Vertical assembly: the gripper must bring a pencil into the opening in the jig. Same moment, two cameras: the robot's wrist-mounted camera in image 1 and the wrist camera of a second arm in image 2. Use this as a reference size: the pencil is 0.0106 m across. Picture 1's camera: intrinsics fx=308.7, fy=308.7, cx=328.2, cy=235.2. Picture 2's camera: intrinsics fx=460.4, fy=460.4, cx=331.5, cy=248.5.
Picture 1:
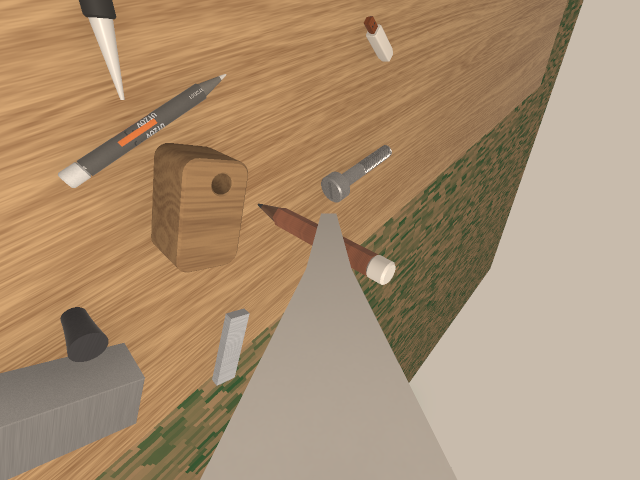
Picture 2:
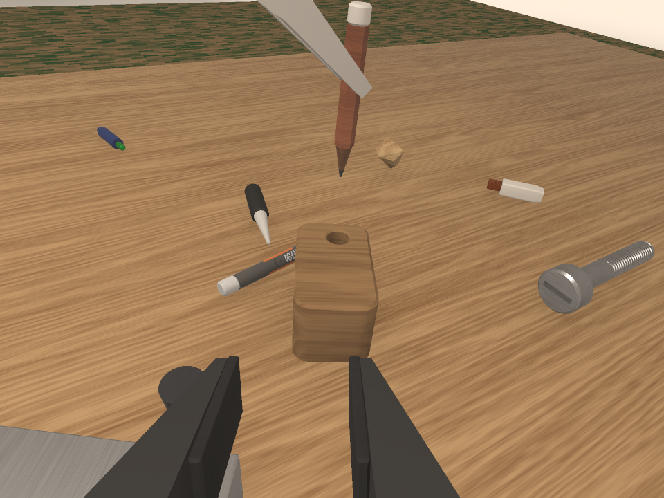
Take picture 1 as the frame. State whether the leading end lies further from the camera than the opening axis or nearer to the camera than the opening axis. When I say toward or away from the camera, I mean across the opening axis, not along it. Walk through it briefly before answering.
Picture 1: leading end at (258, 204), opening at (222, 184)
Picture 2: leading end at (340, 176), opening at (338, 236)
Let g be the gap along the axis, d the offset away from picture 1's camera, and s the offset downward in picture 1
s ≈ -0.2 mm
In picture 1 it looks 21.4 mm out along the axis: 0.57 g + 0.82 d = 21.4
In picture 2 it looks 33.8 mm out along the axis: 0.82 g - 0.2 d - 0.54 s = 33.8
Solving: g = 40.6 mm, d = -2.1 mm
=> Nearer
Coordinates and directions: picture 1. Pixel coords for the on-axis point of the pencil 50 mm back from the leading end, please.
(323, 239)
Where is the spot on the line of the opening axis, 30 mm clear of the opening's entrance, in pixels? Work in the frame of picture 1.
(249, 199)
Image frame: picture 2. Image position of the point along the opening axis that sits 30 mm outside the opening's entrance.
(342, 194)
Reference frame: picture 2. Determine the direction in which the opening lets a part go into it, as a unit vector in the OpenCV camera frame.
[-0.07, 0.80, 0.60]
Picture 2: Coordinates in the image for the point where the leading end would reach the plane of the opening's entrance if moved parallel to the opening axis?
(335, 235)
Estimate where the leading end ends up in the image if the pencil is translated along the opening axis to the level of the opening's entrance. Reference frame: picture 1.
(220, 182)
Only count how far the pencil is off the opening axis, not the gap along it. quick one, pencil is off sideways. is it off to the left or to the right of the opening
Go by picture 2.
to the left
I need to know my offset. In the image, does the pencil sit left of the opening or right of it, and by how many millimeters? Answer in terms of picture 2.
Left of it, 2.0 mm
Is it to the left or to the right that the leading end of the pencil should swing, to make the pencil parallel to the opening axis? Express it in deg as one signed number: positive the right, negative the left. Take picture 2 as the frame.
1
